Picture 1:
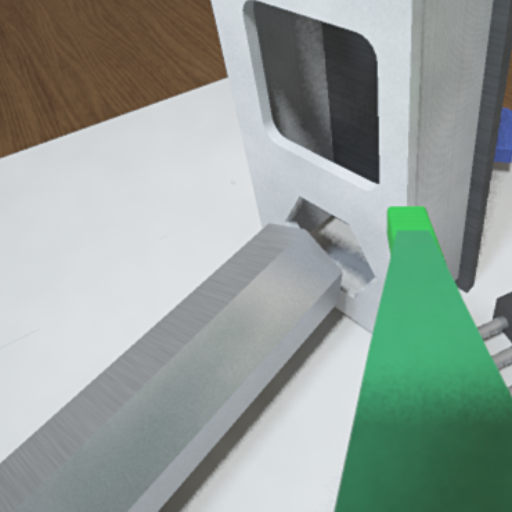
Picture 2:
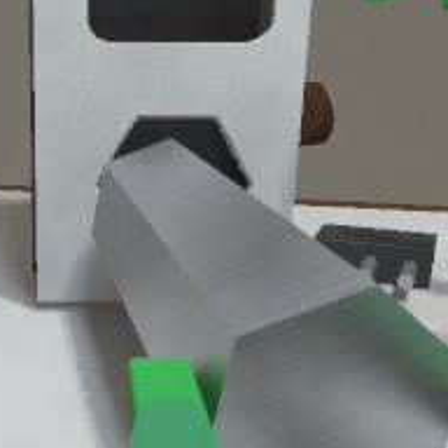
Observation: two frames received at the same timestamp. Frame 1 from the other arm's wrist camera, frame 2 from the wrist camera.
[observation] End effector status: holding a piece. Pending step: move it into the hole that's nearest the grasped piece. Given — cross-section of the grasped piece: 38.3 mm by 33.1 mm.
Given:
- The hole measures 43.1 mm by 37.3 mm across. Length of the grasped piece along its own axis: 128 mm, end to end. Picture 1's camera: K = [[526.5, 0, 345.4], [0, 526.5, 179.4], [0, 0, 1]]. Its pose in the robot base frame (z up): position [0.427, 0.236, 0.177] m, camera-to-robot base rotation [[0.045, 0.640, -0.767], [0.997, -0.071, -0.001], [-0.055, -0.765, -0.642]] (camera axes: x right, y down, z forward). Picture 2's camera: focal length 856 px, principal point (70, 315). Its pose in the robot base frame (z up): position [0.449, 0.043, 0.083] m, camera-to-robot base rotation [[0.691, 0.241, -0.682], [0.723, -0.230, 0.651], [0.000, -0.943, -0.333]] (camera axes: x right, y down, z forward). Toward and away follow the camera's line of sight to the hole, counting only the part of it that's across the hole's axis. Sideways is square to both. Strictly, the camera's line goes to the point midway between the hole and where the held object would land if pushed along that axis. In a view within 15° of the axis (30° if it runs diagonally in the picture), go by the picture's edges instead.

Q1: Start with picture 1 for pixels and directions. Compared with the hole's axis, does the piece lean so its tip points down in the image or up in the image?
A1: up

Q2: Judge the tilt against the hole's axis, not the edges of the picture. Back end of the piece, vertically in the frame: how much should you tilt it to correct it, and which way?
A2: 5°, up

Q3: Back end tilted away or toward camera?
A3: toward

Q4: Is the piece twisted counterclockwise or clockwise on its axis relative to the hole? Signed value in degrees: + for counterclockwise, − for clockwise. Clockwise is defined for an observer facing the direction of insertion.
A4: 20

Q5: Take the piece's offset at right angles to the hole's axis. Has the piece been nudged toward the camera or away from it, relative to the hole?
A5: Away from it

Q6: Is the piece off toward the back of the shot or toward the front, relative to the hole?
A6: Toward the back
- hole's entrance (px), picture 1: (327, 249)
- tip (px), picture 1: (303, 262)
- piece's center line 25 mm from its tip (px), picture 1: (256, 310)
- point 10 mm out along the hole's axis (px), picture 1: (308, 265)
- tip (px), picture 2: (156, 208)
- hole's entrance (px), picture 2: (174, 187)
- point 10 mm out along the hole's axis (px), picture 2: (178, 194)
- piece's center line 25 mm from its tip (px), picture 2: (175, 230)
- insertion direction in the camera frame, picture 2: [0.00, -0.33, 0.94]
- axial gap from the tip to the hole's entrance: 7.5 mm
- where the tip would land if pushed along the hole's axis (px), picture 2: (154, 202)
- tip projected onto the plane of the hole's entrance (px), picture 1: (318, 250)

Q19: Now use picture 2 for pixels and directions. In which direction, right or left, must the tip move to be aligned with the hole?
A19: right
